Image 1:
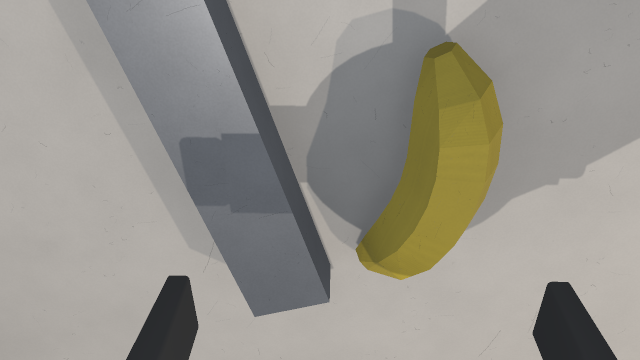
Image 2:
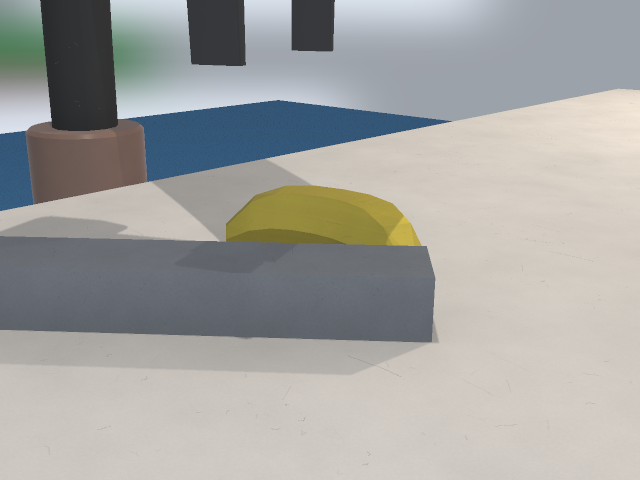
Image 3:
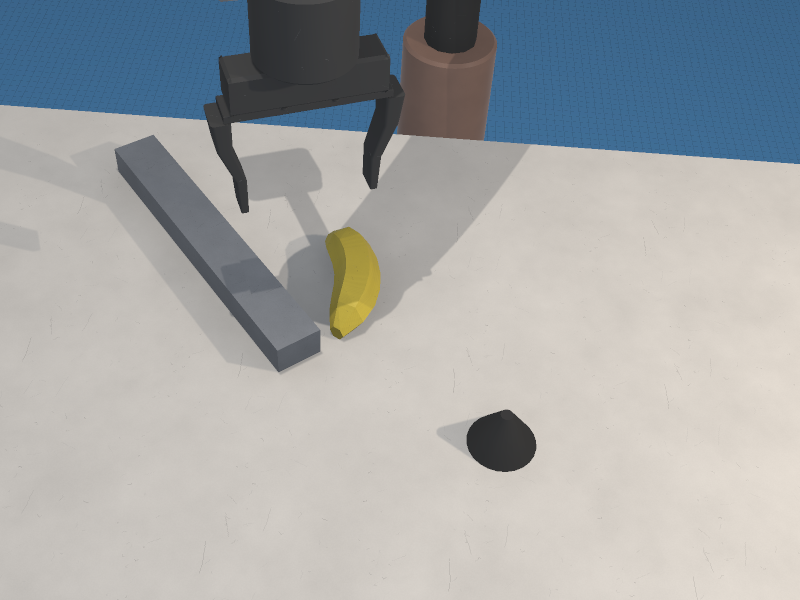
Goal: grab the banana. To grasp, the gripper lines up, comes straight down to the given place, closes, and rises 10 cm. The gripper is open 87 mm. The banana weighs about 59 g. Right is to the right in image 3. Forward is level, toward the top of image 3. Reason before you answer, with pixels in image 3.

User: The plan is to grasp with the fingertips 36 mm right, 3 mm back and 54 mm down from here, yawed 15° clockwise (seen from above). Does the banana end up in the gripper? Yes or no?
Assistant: Open fingertips: (297, 252) and (414, 251)
Their height above the table: 38 mm
Way in: clear.
Between the pads: nothing. They close 8 mm short of it.
Answer: No
